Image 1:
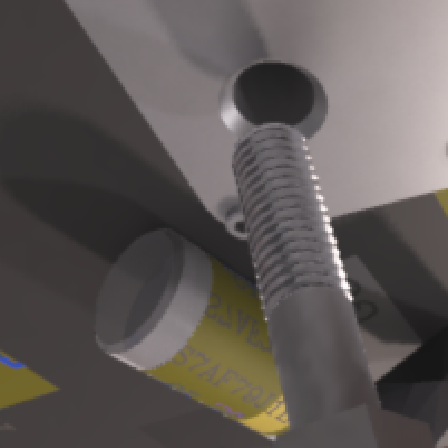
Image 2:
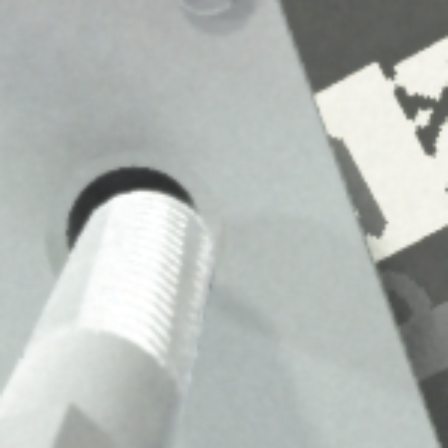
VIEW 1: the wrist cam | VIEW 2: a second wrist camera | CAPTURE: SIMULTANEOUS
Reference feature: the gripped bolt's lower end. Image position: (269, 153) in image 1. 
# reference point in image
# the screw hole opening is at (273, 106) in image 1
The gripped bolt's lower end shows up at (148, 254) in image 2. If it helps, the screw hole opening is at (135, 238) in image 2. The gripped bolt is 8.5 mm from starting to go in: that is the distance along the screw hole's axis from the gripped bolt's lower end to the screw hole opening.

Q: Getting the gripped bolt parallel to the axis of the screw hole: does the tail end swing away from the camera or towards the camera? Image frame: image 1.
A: away
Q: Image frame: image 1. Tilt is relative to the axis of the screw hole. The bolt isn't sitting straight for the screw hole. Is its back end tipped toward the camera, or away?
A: Toward
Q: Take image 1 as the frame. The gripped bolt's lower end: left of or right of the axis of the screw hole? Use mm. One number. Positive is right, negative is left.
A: -0.3
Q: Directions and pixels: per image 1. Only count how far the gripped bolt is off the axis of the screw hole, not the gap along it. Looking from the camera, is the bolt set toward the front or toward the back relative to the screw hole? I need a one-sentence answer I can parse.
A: It is set toward the back.
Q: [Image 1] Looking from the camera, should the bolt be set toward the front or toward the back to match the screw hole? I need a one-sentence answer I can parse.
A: It should be set toward the front.
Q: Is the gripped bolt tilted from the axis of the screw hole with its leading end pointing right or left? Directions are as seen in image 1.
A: left
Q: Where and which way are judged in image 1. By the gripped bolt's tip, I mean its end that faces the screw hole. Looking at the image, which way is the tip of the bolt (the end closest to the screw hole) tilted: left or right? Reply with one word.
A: left
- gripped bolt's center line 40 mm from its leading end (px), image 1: (324, 374)
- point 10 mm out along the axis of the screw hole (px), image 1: (271, 155)
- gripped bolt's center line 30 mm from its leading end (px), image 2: (94, 405)
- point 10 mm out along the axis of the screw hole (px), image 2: (144, 273)
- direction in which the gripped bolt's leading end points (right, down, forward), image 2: [0.21, -0.23, 0.95]
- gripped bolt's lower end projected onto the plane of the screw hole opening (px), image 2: (140, 225)
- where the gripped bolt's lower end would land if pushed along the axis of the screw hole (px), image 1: (270, 112)
